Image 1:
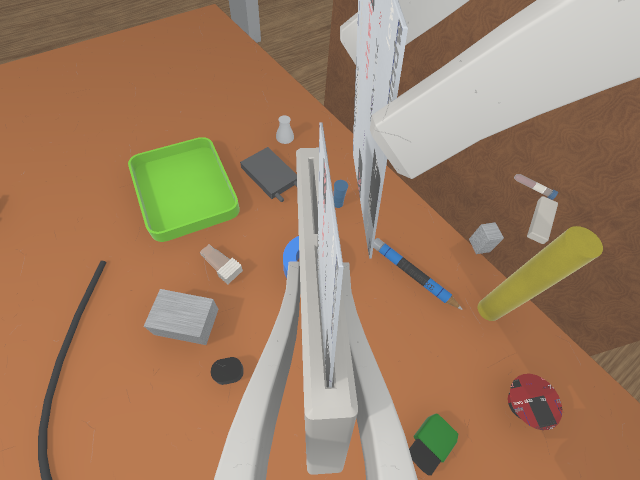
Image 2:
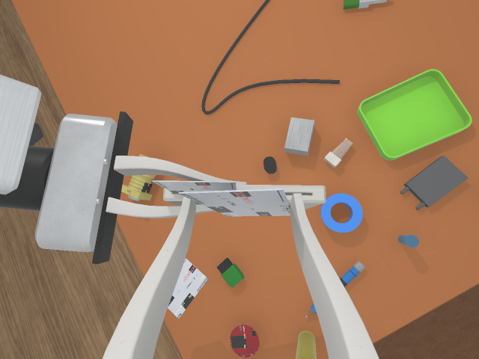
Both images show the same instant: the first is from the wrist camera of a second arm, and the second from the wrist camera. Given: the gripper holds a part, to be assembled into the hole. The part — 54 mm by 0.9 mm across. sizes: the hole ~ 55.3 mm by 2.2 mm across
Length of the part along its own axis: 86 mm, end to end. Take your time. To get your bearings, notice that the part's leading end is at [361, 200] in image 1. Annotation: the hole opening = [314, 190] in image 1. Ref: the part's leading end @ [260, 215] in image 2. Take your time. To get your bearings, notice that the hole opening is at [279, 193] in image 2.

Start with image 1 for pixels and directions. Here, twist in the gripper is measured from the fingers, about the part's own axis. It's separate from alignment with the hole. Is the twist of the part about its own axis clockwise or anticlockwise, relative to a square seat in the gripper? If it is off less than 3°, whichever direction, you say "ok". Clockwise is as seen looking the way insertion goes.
ok

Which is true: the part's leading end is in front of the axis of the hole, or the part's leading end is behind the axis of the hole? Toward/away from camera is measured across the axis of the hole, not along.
In front

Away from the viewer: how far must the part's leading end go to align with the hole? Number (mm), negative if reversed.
13.8

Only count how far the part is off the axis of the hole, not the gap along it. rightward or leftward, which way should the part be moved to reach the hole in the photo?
leftward

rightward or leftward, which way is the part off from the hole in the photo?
rightward

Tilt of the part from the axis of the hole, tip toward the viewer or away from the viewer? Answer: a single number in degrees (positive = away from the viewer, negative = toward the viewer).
15

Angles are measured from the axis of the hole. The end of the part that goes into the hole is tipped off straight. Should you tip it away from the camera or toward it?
toward

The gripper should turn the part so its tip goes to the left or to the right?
So the tip goes to the left.

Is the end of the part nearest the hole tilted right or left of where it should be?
right
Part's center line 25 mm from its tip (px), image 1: [364, 159]
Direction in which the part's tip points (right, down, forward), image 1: [0.05, 0.50, 0.87]
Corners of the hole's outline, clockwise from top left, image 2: [246, 191], [312, 192], [312, 195], [246, 194]
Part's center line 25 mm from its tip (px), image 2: [253, 210]
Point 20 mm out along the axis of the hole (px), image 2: [282, 190]
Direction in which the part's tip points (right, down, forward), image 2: [0.26, 0.27, 0.93]
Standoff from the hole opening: 6.8 mm
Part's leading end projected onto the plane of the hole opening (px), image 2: [259, 216]
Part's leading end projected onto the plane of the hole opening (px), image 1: [359, 213]
